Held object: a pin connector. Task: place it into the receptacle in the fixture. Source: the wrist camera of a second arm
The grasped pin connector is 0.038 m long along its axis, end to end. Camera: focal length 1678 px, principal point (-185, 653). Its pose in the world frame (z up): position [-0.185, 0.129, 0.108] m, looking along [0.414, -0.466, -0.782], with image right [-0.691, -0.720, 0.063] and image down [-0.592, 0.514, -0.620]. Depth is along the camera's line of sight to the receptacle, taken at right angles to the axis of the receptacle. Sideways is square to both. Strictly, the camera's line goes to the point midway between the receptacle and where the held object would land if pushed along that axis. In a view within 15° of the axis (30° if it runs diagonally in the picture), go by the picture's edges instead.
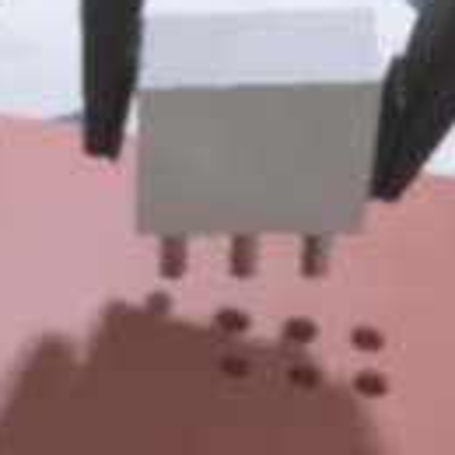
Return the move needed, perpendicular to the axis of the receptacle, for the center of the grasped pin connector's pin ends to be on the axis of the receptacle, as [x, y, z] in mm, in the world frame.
[-17.0, 0.0, 0.0]
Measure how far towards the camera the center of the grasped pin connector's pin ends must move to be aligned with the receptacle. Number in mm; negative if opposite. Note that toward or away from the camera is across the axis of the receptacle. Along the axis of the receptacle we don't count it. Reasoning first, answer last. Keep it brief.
Lower end at (242, 252), receptacle at (302, 351)
Gap along the axis ≈ 11.4 mm
Pushed straight in, it lands at (226, 302)
Its miss has a component of 25.0 px away from the camera
Scale that way ≈ 3.52 px/mm
Offset = 25.0 / 3.52 = 7.1 mm
Answer: +7.1
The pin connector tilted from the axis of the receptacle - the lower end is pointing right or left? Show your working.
Lower end at (242, 252)
30 mm back along its center line: (254, 94)
If it were straight, that would be at (291, 103)
The difference has a component of 38.1 px left
At about 6.2 px/mm, that's 38.1 / 6.2 = 6.1 mm
Its back end leans asin(6.1 / 30) = 12° that way, so its lower end points right
Answer: right
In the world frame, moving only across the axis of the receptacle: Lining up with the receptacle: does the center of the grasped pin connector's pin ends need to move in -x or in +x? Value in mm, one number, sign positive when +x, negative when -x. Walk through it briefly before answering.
Move right ≈ 15.5 mm, along [-0.91, -0.41, 0.00]
Move away from the camera ≈ -7.1 mm, along [0.41, -0.91, 0.00]
x: 15.5 × -0.91 + -7.1 × 0.41 = -17.0 mm
Answer: -17.0
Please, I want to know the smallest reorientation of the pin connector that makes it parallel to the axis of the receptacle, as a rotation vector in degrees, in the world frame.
[4, -11, 0]
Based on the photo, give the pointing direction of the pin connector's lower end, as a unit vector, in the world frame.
[-0.20, -0.06, -0.98]
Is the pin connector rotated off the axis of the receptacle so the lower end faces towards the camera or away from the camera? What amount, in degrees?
towards, 1°
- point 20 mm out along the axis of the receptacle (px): (336, 260)
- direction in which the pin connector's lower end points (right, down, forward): [0.12, 0.69, 0.71]
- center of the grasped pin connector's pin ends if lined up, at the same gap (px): (321, 301)
